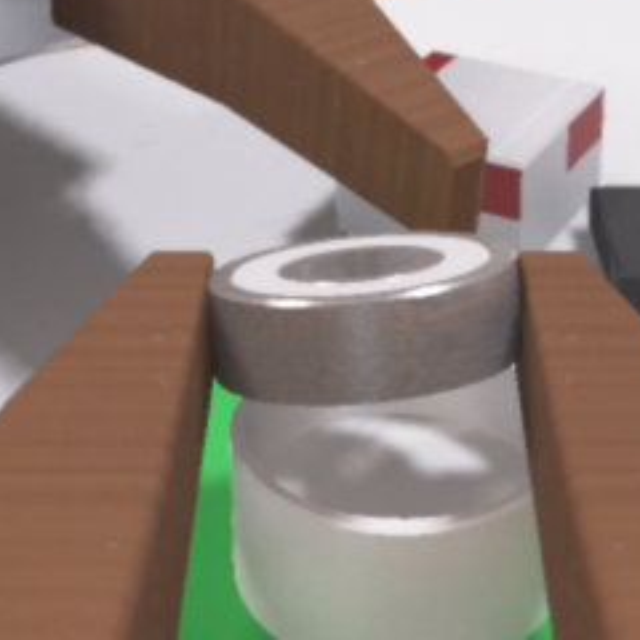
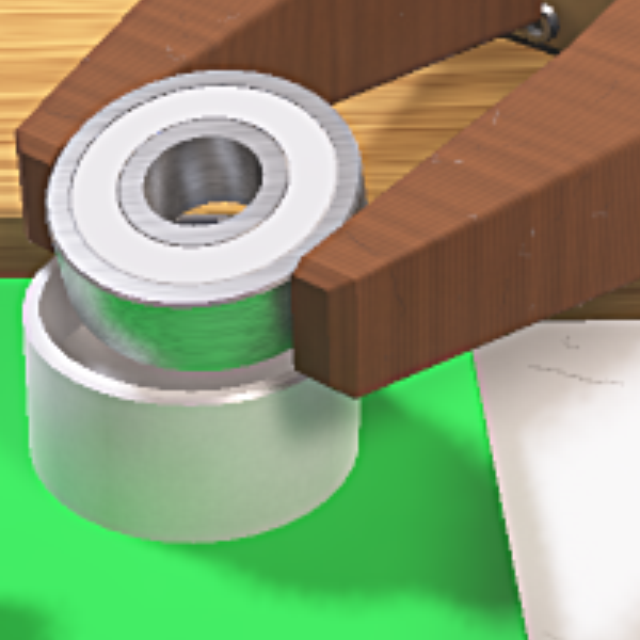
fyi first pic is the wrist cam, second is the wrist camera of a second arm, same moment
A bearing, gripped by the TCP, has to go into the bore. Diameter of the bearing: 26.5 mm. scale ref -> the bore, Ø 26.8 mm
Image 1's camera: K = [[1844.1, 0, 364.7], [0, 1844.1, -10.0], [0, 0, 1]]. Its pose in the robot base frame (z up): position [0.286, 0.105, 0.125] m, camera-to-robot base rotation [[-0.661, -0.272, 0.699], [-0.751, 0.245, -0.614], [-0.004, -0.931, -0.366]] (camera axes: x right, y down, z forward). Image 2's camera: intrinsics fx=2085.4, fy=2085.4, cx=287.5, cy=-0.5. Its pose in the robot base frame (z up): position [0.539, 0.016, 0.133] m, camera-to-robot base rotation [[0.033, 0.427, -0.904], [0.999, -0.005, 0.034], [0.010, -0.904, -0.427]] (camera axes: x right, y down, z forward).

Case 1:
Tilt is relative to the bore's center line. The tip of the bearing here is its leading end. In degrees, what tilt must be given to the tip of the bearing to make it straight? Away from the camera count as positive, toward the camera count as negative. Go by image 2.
-17°
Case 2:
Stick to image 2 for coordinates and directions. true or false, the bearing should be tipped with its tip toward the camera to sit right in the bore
true
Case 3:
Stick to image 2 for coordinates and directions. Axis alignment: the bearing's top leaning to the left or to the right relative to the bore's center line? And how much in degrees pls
Left, 8 degrees
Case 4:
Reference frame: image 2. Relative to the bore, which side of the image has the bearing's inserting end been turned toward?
Right
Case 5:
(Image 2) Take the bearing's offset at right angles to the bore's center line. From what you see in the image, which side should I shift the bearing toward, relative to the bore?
The left
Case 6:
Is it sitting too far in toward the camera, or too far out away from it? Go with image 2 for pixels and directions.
Too far in toward the camera
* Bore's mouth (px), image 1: (399, 421)
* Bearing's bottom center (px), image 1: (369, 359)
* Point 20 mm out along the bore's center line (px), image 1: (400, 217)
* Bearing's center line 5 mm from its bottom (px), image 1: (364, 302)
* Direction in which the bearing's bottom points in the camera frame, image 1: [0.09, 0.99, 0.06]
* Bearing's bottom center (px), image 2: (216, 246)
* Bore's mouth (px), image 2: (193, 299)
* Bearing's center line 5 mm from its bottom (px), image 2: (208, 207)
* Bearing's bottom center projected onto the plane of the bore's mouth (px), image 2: (217, 309)
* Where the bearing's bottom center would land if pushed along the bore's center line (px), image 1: (369, 422)
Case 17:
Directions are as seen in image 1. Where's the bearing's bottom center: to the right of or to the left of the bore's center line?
Left
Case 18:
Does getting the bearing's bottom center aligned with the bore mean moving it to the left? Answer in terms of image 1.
No
